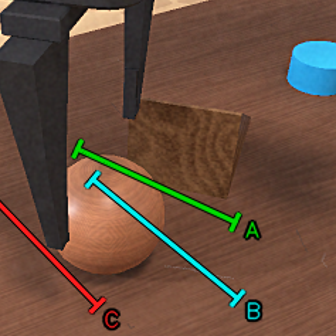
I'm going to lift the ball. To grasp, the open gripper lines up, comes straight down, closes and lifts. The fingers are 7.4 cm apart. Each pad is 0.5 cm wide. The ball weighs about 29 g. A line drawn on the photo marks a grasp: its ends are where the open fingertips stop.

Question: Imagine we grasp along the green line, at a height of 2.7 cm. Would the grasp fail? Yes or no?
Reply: Yes
